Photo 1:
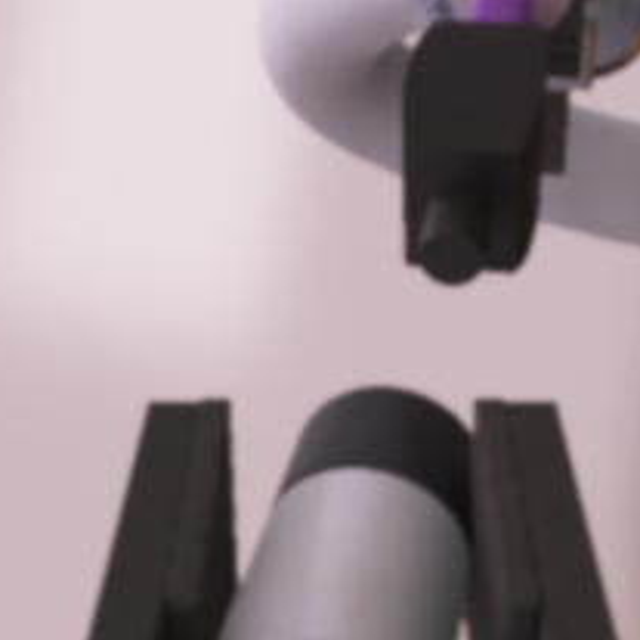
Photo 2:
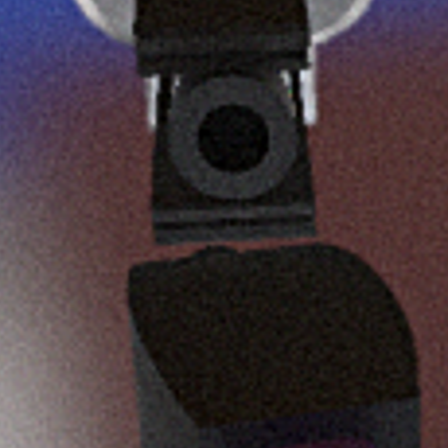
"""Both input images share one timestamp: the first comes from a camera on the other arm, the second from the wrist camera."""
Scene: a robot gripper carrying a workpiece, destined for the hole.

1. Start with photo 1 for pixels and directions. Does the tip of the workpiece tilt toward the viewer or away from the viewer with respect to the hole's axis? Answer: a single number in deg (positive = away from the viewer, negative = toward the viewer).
9.7
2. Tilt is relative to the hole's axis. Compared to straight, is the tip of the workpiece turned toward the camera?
No
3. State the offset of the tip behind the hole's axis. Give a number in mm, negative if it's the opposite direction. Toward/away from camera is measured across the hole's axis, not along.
2.1
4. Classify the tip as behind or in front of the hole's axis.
behind
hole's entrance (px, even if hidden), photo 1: (389, 468)
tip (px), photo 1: (450, 260)
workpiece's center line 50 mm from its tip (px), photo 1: (493, 58)
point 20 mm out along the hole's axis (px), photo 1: (420, 351)
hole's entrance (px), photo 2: (233, 138)
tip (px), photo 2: (214, 280)
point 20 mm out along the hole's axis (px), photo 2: (234, 193)
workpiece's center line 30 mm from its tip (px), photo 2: (276, 411)
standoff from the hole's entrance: 45.1 mm
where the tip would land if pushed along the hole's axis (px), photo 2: (215, 139)
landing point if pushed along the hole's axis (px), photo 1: (389, 491)
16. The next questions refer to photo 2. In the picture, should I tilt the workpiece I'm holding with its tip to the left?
No
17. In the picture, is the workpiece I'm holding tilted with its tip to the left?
Yes
